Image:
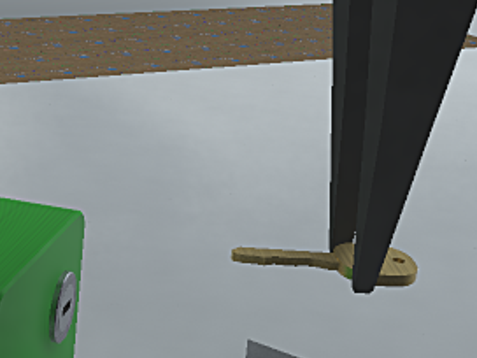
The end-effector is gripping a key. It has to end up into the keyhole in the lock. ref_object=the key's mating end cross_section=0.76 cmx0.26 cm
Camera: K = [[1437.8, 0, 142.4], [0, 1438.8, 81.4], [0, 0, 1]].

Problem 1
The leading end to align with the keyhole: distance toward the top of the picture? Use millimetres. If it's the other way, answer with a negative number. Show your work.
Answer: Leading end at [232, 255], keyhole at [66, 307]
Gap along the axis ≈ 41.3 mm
Pushed straight in, it lands at [98, 232]
Its miss has a component of 79.7 px toward the top of the picture
Scale that way ≈ 3.43 px/mm
Offset = 79.7 / 3.43 = 23.2 mm
Final answer: -23.2
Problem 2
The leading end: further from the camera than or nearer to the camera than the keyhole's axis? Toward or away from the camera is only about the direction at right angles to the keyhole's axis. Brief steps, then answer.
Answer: Leading end at [232, 255], keyhole at [66, 307]
Gap along the axis ≈ 41.3 mm
Pushed straight in, it lands at [98, 232]
Its miss has a component of 18.3 px further from the camera
Scale that way ≈ 0.8 px/mm
Offset = 18.3 / 0.8 = 22.9 mm
Final answer: further
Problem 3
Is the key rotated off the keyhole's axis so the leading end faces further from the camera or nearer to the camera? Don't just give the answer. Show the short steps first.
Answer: If it were straight, the key would be seen about 82° from end-on
It's seen about 102° from end-on
Its tail end leans 102 - 82 = 20° further from the camera, so its leading end points nearer to the camera
Final answer: nearer
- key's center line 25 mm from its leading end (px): [313, 260]
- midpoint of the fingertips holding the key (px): [349, 273]
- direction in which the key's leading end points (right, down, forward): [-0.99, -0.08, -0.15]
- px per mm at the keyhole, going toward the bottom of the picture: 3.5
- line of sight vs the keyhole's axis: 76°
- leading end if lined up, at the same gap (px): [207, 333]
